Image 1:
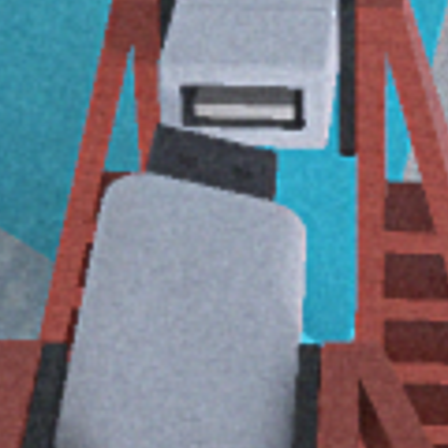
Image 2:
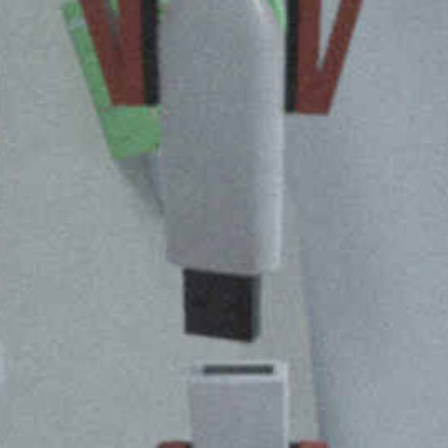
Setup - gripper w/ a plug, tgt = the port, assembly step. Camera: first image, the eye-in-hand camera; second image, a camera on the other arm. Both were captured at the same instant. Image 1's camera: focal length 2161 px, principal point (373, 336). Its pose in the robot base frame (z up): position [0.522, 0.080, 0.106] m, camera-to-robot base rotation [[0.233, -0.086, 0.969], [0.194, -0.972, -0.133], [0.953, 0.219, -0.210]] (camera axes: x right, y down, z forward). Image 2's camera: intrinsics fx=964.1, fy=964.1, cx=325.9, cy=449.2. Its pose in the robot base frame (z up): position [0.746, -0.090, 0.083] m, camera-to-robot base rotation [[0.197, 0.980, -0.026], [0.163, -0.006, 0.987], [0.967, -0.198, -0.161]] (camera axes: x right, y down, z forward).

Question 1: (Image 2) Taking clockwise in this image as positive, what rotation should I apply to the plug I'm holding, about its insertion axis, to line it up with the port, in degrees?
-15°

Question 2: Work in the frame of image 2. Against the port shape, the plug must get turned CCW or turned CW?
CCW

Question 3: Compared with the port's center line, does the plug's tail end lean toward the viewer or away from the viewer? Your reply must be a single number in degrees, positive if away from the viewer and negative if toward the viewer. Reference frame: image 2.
-2

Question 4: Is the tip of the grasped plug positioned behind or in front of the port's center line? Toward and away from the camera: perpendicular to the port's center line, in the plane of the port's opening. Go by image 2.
in front

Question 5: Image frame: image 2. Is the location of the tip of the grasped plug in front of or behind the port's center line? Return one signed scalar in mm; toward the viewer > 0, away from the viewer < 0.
1.5

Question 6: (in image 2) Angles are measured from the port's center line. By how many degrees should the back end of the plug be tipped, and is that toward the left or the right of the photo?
3°, toward the left.

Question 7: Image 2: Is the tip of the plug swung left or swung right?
It's swung left.

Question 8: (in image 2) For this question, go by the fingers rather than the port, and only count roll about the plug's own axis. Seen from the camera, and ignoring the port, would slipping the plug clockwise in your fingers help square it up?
No

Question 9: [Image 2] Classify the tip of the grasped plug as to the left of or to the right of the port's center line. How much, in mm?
2.4 mm left

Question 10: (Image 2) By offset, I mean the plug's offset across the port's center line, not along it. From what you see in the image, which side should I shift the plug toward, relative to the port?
The right
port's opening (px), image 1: (242, 107)
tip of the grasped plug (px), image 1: (212, 155)
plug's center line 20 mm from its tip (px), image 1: (198, 270)
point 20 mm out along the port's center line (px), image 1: (220, 209)
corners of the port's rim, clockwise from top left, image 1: (179, 83), (304, 87), (305, 130), (181, 126)
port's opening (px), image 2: (238, 369)
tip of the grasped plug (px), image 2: (222, 334)
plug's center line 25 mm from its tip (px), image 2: (221, 182)
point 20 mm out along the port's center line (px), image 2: (233, 254)
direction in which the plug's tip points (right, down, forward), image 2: [-0.05, 0.88, 0.47]
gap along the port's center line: 6.9 mm
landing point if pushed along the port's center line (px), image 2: (224, 373)
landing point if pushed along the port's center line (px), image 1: (220, 121)

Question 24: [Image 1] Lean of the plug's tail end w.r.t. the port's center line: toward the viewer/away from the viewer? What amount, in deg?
1° away

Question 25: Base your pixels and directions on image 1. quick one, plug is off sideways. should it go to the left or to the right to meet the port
to the right

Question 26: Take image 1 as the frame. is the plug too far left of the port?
yes
